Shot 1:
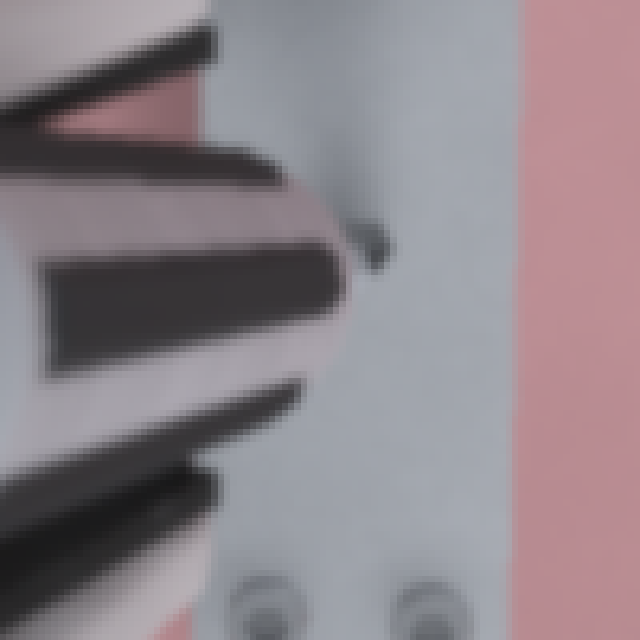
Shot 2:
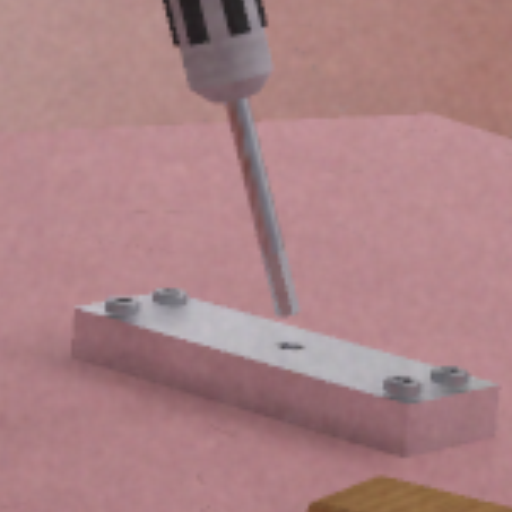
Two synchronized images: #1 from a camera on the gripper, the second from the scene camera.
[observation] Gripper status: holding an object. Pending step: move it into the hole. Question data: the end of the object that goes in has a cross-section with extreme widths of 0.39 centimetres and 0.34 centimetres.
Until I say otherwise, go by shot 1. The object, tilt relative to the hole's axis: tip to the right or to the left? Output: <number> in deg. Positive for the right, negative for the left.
9
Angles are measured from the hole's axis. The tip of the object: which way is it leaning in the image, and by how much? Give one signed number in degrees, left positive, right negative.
-9°
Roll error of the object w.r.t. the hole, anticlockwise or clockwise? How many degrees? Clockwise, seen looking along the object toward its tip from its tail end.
Can't tell exactly from this view: probably between 6° clockwise and 22° anticlockwise. A closer look or another angle would help.
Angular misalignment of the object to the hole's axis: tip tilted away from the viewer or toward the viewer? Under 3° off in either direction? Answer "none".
Away
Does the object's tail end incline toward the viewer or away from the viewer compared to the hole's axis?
Toward
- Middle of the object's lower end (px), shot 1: (345, 270)
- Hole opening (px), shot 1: (363, 246)
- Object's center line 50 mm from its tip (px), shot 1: (183, 293)
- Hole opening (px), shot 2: (290, 346)
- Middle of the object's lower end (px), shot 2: (288, 314)
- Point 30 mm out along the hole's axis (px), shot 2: (304, 158)
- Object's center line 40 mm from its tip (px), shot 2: (228, 66)
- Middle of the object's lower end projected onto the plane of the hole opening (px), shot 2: (286, 347)
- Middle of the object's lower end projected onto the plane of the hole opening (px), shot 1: (348, 246)
